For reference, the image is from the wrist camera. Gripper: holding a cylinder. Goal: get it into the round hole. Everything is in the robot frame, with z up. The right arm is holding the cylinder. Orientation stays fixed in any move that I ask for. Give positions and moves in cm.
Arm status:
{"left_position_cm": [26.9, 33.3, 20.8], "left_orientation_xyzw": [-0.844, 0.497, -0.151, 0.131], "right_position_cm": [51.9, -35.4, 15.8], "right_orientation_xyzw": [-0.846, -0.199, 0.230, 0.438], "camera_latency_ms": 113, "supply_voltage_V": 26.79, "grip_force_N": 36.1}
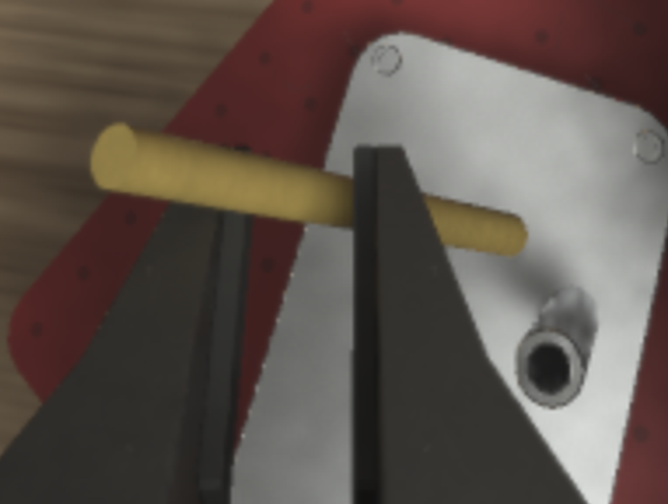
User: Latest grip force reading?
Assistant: 36.1 N
